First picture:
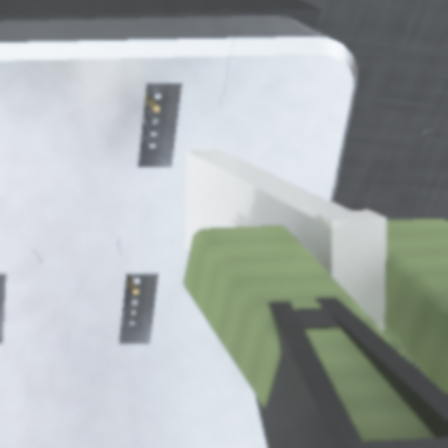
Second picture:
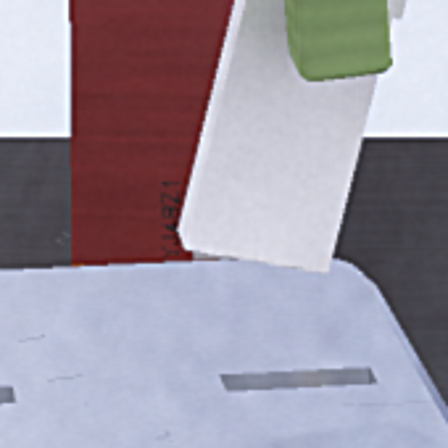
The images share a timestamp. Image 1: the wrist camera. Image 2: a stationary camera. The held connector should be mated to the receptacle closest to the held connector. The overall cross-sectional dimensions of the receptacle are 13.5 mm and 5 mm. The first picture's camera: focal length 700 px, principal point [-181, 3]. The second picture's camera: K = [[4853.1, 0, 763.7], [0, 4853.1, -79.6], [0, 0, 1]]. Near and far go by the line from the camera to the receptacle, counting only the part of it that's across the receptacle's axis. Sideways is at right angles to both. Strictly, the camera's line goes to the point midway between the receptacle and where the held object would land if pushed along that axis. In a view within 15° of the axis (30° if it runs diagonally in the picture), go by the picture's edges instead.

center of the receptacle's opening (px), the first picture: [159, 126]
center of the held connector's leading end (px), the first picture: [201, 198]
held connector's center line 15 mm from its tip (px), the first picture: [278, 246]
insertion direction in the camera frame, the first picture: [0.04, -0.29, 0.95]
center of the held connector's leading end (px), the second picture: [252, 254]
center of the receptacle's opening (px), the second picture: [298, 379]
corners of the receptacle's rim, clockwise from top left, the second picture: [218, 374], [369, 366], [378, 383], [226, 391]
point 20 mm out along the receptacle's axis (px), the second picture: [298, 161]
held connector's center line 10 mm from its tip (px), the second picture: [278, 148]
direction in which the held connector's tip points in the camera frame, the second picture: [-0.26, 0.94, 0.21]
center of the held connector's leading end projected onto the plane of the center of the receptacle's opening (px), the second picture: [252, 384]
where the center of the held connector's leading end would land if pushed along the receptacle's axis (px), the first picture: [162, 152]
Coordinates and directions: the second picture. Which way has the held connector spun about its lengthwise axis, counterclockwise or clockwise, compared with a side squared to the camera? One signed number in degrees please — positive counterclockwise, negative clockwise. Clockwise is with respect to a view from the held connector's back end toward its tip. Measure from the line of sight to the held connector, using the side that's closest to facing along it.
12
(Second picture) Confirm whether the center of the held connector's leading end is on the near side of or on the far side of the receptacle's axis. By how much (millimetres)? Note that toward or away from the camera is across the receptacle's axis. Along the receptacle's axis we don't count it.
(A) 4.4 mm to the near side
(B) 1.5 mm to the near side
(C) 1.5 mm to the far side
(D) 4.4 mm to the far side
B
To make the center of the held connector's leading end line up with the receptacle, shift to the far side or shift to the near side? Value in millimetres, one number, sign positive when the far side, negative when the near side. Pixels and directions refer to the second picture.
1.5
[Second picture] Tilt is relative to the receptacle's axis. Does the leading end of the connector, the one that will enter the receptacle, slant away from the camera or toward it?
away
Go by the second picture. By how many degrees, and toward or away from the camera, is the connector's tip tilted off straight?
2 degrees, away from the camera.
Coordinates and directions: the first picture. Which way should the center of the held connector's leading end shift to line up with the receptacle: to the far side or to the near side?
near side
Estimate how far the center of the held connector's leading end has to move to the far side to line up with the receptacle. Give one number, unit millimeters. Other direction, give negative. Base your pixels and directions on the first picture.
-3.8
